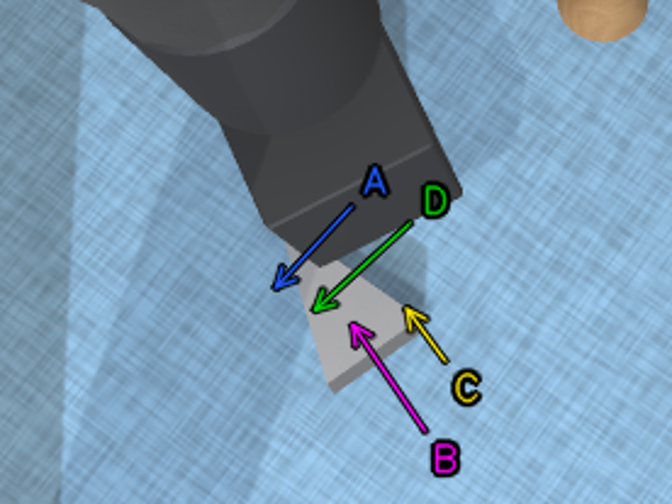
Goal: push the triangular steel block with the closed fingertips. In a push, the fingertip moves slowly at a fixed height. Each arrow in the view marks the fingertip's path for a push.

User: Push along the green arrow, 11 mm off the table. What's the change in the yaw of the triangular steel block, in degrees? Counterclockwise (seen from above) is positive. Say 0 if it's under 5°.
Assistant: 50
